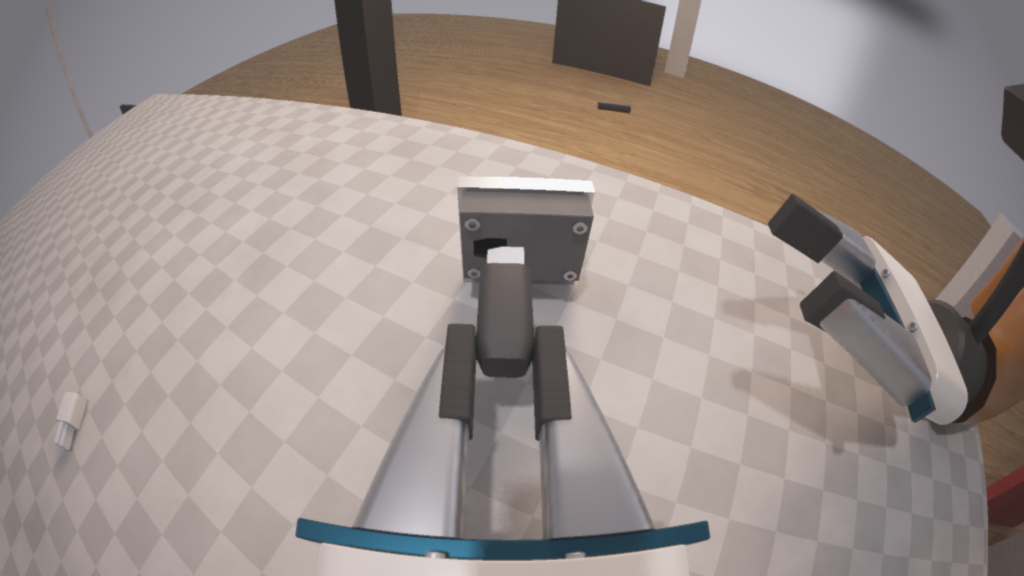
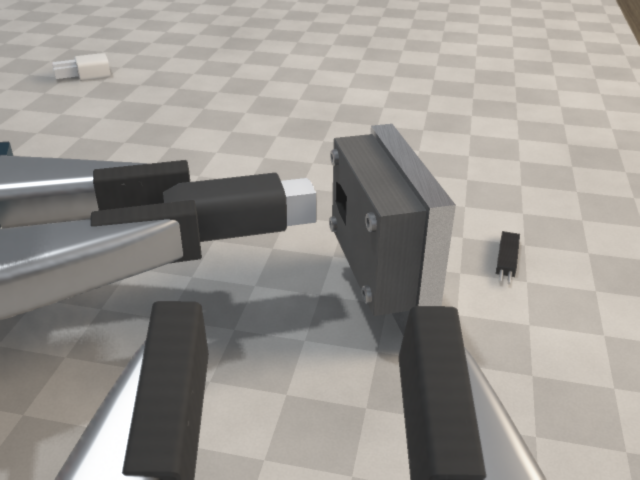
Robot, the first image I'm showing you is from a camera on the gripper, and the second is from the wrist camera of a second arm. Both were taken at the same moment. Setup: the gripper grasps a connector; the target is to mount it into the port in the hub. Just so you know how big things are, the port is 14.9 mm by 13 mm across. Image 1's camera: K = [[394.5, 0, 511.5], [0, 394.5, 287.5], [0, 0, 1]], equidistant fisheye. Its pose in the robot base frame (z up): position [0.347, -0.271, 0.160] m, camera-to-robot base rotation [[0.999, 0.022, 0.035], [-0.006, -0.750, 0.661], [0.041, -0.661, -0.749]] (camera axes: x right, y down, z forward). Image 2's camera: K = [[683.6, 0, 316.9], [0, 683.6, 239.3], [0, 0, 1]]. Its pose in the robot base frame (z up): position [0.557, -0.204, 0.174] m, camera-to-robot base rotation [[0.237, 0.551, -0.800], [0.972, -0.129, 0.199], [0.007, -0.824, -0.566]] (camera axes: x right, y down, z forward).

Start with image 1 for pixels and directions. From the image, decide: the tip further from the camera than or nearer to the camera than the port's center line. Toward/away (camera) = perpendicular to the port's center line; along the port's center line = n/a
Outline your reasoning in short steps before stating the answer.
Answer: Image 1: tip at (505, 257), port at (490, 248)
Image 2: tip at (311, 197), port at (341, 201)
Let g be the gap along the axis, d the offset away from image 1's camera, and s the offset to the right in image 1
s ≈ 6.7 mm
In image 1 it looks 3.3 mm out along the axis: 0.68 g + 0.73 d - 0.02 s = 3.3
In image 2 it looks 10.3 mm out along the axis: 0.97 g + 0.13 d - 0.2 s = 10.3
Solving: g = 13.0 mm, d = -7.4 mm
Answer: nearer

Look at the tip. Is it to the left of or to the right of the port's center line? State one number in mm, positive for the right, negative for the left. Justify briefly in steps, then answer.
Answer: Tip at (505, 257), port at (490, 248)
Gap along the axis ≈ 13.0 mm
Pushed straight in, it lands at (505, 237)
Its miss has a component of 15.1 px to the right
Scale that way ≈ 2.26 px/mm
Offset = 15.1 / 2.26 = 6.7 mm
Answer: +6.7
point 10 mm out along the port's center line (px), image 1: (489, 264)
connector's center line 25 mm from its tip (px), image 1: (505, 304)
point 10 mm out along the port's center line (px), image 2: (315, 204)
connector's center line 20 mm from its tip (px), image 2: (257, 204)
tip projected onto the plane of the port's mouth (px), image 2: (346, 193)
